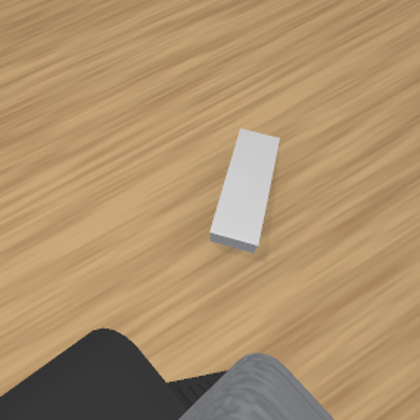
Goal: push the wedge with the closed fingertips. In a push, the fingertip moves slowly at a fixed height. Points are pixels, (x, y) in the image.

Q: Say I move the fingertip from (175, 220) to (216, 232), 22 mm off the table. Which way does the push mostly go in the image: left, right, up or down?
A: right

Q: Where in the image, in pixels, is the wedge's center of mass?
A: (243, 199)

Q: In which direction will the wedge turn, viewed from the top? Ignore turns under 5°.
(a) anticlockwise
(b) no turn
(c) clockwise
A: a
